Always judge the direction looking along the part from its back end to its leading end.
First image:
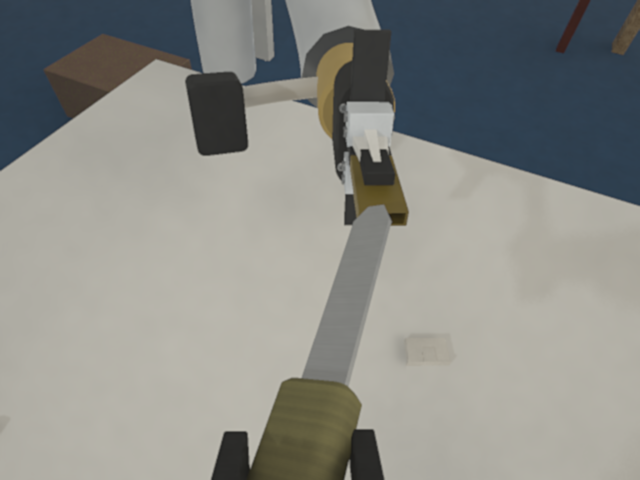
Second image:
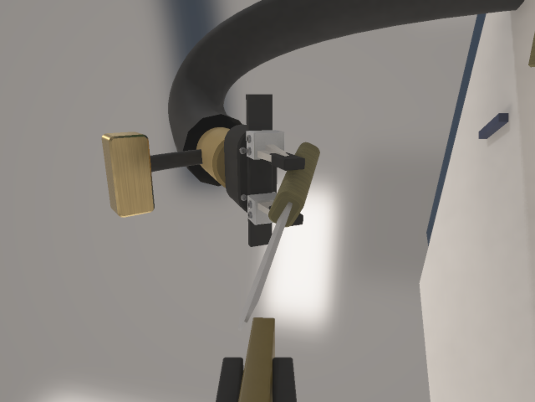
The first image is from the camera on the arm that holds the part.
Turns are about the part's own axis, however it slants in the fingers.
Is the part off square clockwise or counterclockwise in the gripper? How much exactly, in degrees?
Counterclockwise, 29 degrees
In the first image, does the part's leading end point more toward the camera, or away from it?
Away
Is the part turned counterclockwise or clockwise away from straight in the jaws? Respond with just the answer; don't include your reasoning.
Counterclockwise
